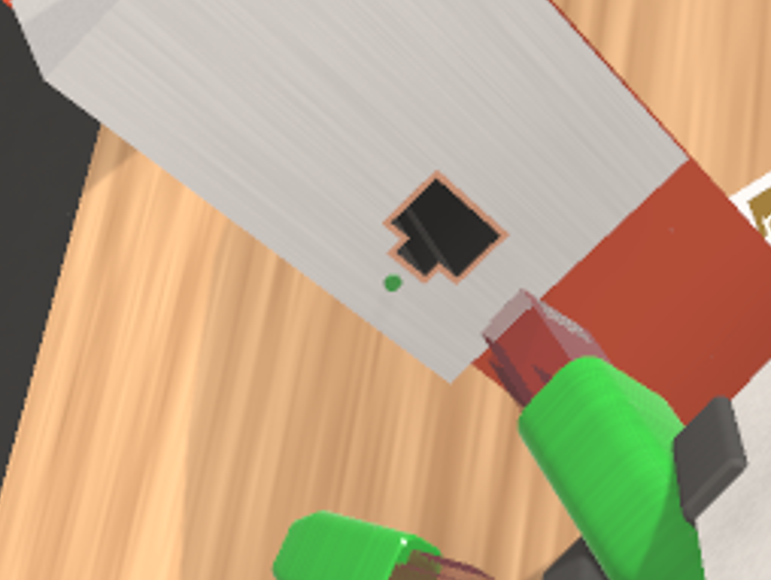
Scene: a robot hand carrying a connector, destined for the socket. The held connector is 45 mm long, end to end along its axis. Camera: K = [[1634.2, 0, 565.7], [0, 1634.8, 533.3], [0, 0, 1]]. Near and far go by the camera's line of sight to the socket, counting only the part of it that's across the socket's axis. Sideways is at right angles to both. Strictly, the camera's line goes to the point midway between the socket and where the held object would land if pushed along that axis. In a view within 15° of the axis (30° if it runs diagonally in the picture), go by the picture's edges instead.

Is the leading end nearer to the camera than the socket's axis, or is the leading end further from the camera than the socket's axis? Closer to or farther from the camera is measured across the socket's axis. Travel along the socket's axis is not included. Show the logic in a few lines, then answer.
Leading end at (534, 330), socket at (446, 229)
Gap along the axis ≈ 12.1 mm
Pushed straight in, it lands at (492, 269)
Its miss has a component of 59.3 px further from the camera
Scale that way ≈ 6.97 px/mm
Offset = 59.3 / 6.97 = 8.5 mm
Answer: further
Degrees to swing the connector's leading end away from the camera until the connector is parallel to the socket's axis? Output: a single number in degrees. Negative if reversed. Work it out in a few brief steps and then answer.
Leading end at (534, 330)
30 mm back along its center line: (656, 510)
If it were straight, that would be at (657, 508)
The difference has a component of 0.7 px further from the camera
At about 6.46 px/mm, that's 0.7 / 6.46 = 0.1 mm
Its tail end leans asin(0.1 / 30) = 0° that way
Answer: 0
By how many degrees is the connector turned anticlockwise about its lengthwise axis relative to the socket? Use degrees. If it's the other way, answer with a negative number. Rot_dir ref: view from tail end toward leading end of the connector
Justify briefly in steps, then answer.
Across its leading end, its midline runs from (508, 359) to (561, 301)
Matched to the socket, that would run from (505, 358) to (564, 303)
So it's rolled about 6° anticlockwise
Answer: 6
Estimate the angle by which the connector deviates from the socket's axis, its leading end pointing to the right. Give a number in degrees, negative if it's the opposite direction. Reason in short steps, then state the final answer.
Leading end at (534, 330)
30 mm back along its center line: (656, 510)
If it were straight, that would be at (657, 508)
The difference has a component of 1.8 px to the left
At about 10.34 px/mm, that's 1.8 / 10.34 = 0.2 mm
Its tail end leans asin(0.2 / 30) = 0° that way
Answer: 0
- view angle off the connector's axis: 44°
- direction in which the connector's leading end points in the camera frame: [-0.40, -0.66, 0.64]
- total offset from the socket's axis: 8.7 mm
